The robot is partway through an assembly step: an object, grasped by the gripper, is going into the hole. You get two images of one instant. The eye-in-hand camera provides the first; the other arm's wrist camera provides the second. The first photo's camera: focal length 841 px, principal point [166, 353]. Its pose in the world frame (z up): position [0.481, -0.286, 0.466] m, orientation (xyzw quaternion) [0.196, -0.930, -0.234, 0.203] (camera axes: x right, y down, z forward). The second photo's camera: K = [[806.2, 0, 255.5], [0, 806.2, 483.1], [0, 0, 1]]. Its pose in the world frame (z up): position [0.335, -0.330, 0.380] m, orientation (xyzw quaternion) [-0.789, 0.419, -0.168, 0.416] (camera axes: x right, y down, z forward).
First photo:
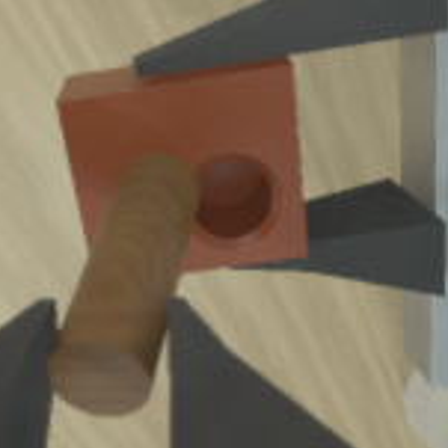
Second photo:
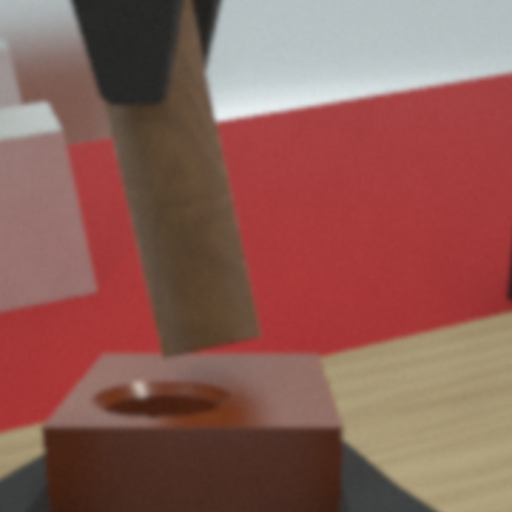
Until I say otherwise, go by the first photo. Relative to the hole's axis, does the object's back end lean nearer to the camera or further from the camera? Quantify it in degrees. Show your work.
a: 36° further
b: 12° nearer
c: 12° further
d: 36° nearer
Tip at [159, 189]
50 mm back along its center line: [98, 380]
If it were straight, that would be at [159, 312]
The difference has a component of 68.1 px further from the camera
At about 6.3 px/mm, that's 68.1 / 6.3 = 10.8 mm
Its back end leans asin(10.8 / 50) = 12° that way, so its tip points nearer to the camera
=> c

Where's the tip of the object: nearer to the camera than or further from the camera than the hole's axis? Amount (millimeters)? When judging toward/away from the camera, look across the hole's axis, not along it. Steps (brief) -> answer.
The first photo: tip at [159, 189], hole at [231, 203]
The second photo: tip at [212, 347], hole at [161, 397]
Let g be the gap along the axis, d the offset away from the first photo's camera, and s the offset to the right in the first photo
s ≈ -13.3 mm
In the first photo it looks -5.6 mm out along the axis: 0.35 g + 0.93 d + 0.11 s = -5.6
In the second photo it looks 7.4 mm out along the axis: 0.97 g + 0.04 d - 0.26 s = 7.4
Solving: g = 4.3 mm, d = -6.1 mm
=> 6.1 mm nearer

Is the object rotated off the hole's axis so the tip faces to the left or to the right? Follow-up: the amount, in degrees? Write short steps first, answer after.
Tip at [159, 189]
50 mm back along its center line: [98, 380]
If it were straight, that would be at [159, 312]
The difference has a component of 73.1 px to the left
At about 7.17 px/mm, that's 73.1 / 7.17 = 10.2 mm
Its back end leans asin(10.2 / 50) = 12° that way, so its tip points to the right
=> 12° right
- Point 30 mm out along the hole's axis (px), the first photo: [245, 267]
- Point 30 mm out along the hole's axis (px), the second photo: [151, 167]
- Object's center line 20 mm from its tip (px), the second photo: [183, 214]
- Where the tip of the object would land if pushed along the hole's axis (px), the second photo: [212, 375]
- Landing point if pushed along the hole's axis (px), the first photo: [158, 181]
